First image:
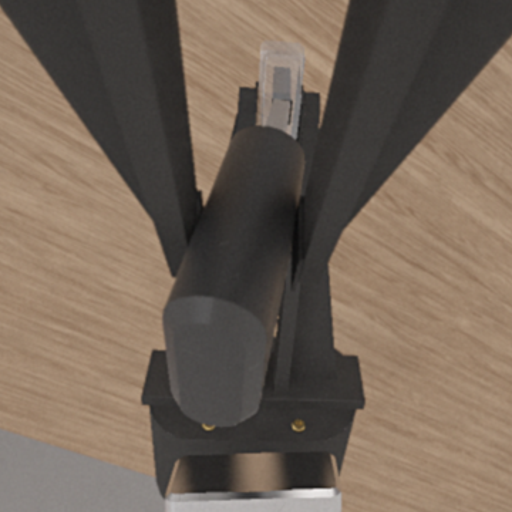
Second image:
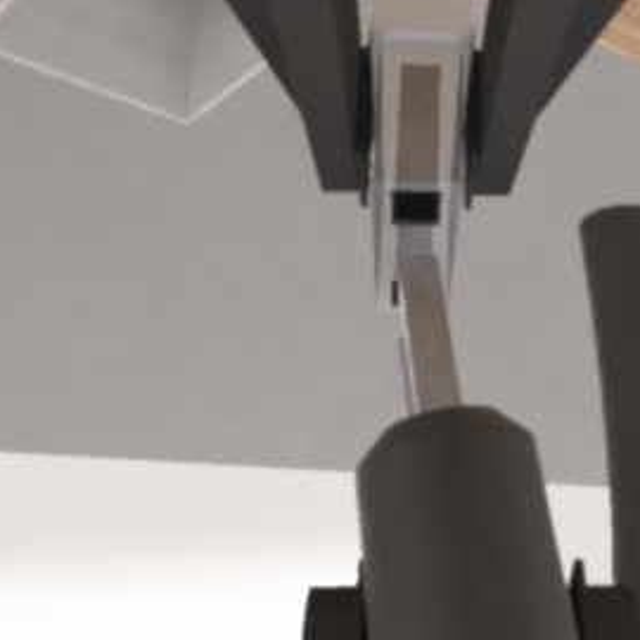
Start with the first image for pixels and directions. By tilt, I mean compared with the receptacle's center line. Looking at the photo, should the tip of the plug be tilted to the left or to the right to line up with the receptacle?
To the left.
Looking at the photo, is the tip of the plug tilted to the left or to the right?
To the right.
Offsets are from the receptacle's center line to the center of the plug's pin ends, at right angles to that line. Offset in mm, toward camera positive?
4.0 mm
